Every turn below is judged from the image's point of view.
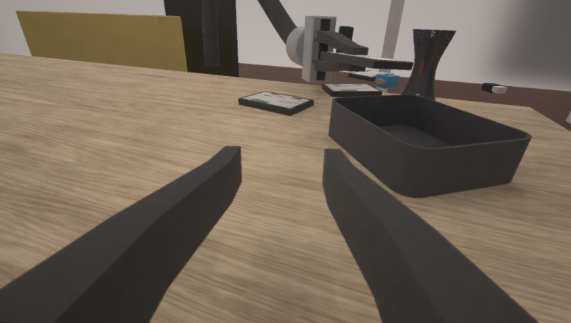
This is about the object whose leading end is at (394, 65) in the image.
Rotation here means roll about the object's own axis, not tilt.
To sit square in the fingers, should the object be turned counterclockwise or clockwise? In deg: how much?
4° counterclockwise

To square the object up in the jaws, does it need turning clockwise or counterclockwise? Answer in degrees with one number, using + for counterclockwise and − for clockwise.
4
